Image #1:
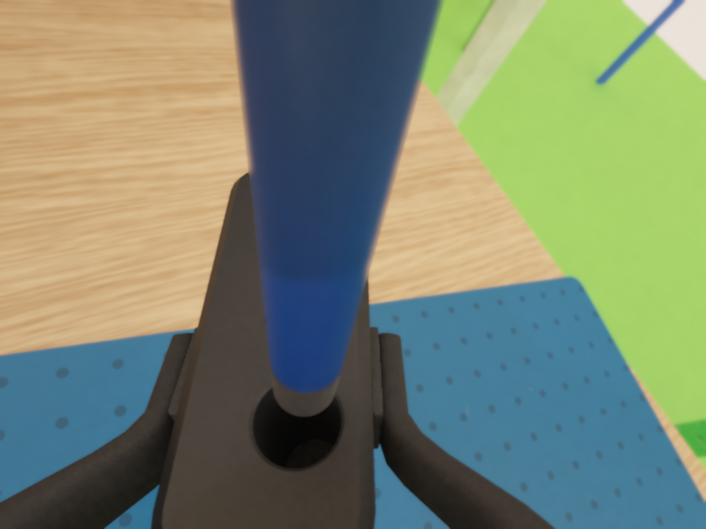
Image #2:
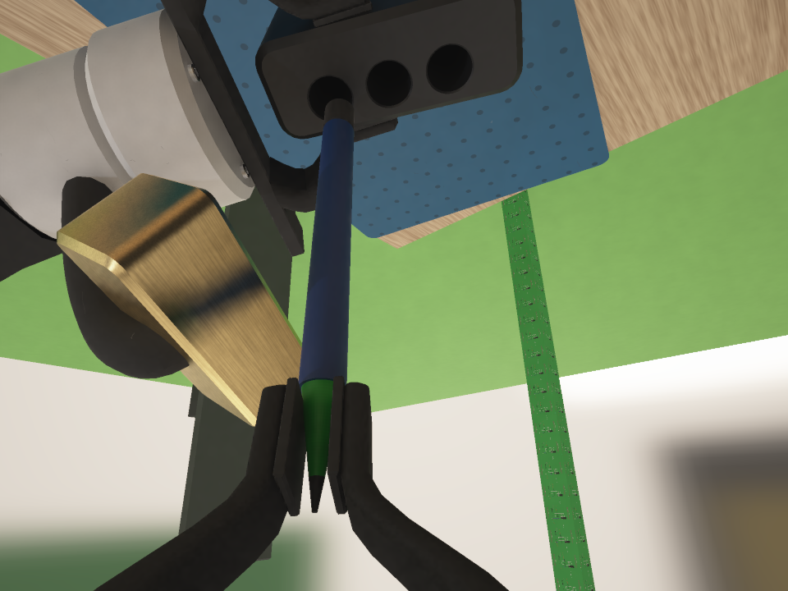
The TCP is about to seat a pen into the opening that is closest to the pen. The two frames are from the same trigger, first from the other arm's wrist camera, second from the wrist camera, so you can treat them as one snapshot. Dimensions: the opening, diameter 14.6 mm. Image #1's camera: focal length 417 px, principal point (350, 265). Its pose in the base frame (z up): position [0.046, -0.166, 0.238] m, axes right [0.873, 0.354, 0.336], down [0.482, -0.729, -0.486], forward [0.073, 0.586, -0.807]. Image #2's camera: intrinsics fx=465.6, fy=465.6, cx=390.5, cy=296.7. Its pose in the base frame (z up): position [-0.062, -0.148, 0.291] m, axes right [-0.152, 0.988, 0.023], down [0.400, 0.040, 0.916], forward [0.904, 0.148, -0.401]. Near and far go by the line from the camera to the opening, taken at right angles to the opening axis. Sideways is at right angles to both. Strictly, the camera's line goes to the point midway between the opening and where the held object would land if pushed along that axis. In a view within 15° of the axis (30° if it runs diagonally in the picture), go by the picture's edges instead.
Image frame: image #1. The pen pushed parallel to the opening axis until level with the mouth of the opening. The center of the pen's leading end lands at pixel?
(308, 400)
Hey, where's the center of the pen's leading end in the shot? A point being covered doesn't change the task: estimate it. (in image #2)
(339, 110)
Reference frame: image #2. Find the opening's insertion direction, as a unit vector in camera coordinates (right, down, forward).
[-0.03, -0.72, 0.69]
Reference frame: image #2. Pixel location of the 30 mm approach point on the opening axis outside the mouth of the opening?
(324, 143)
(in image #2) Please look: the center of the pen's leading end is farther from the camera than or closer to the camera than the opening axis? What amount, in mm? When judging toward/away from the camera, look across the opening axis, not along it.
0.3 mm farther
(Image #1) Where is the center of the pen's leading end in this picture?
(304, 386)
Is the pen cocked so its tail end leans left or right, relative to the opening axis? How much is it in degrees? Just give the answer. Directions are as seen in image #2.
1° right
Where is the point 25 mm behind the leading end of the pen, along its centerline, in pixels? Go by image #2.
(336, 157)
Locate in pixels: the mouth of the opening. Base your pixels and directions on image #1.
(296, 419)
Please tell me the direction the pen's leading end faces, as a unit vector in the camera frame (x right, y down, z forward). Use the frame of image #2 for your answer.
[-0.03, -0.80, 0.60]
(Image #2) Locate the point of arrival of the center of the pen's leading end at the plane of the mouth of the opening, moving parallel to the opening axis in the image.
(340, 101)
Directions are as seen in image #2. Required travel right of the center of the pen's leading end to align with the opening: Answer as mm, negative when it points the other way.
-3.5
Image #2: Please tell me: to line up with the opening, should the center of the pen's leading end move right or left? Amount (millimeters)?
3.5 mm left
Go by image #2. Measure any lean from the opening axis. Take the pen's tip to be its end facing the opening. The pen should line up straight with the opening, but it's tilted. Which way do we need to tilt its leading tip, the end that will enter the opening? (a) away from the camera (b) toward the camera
a
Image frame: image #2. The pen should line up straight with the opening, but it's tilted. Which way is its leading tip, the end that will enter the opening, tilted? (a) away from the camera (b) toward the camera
b
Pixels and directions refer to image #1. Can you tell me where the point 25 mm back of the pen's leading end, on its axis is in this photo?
(311, 309)
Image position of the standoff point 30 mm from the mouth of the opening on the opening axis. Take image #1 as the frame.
(267, 335)
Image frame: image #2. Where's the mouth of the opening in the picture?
(330, 99)
